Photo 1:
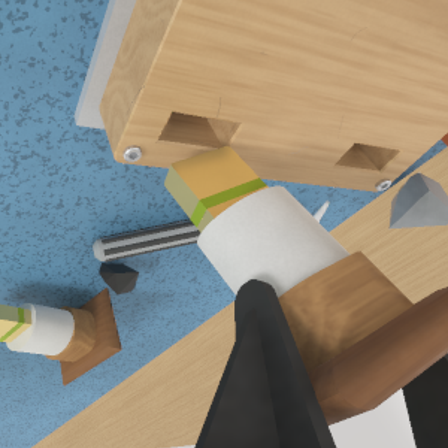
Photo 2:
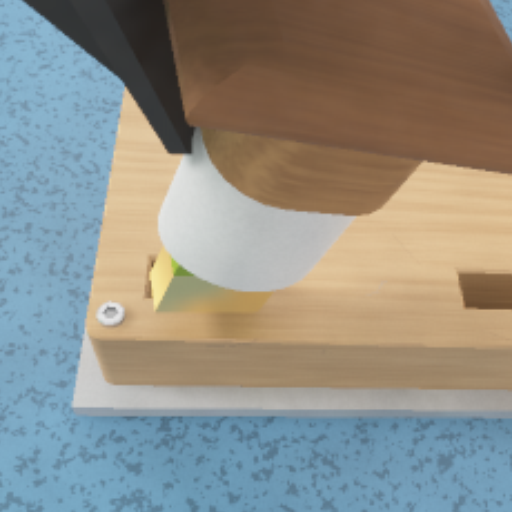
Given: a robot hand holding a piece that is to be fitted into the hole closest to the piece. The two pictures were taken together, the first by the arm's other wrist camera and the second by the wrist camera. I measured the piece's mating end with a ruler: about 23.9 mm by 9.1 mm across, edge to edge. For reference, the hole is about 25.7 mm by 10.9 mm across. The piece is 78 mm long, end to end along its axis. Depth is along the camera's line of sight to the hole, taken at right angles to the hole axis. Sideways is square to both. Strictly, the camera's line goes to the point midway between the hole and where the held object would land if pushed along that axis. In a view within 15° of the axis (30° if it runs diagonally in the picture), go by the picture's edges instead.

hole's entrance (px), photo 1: (200, 133)
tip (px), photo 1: (195, 164)
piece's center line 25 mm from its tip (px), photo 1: (243, 219)
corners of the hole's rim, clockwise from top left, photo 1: (173, 113), (242, 125), (224, 150), (158, 141)
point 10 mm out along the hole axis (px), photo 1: (211, 153)
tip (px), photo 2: (204, 295)
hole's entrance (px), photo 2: (204, 278)
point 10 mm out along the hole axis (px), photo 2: (204, 254)
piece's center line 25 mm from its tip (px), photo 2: (243, 232)
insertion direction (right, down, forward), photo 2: [-0.14, 0.52, 0.84]
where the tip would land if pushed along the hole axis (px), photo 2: (204, 308)
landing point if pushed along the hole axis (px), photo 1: (190, 152)
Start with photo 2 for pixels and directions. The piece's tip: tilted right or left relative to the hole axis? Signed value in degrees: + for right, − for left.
-17.8
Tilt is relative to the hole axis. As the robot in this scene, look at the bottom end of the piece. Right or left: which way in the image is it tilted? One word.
left
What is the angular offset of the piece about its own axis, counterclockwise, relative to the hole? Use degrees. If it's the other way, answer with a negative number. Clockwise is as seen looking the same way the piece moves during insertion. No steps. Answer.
11.8
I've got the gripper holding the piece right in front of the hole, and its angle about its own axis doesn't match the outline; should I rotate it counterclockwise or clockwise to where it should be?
Rotate it 11.8° clockwise.
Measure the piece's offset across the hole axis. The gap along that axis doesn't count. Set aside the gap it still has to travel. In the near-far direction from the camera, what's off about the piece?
It's too near the camera.
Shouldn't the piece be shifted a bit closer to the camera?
No
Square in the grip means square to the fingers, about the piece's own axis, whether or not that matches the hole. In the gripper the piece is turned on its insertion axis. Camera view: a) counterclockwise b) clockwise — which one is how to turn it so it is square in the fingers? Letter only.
b
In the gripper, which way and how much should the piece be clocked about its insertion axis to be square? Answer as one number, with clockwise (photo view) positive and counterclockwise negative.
18.5°
